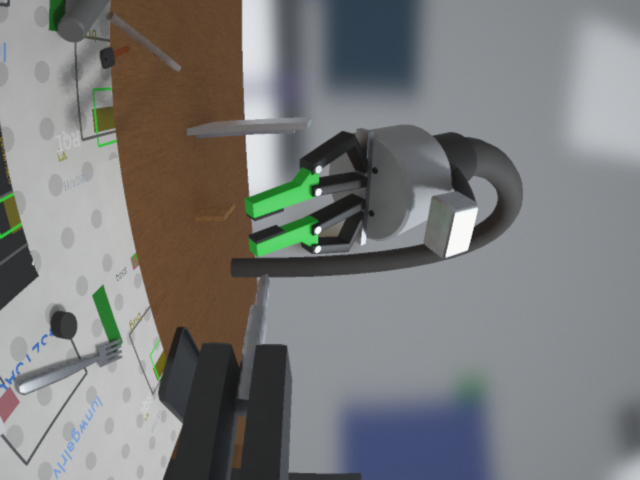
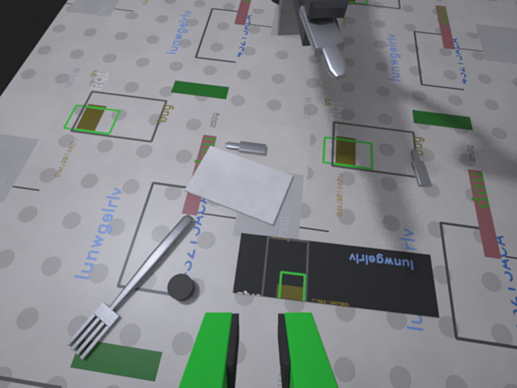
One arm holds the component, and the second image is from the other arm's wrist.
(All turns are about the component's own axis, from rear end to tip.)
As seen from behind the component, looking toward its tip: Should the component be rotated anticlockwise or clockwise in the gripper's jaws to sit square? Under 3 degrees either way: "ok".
Anticlockwise
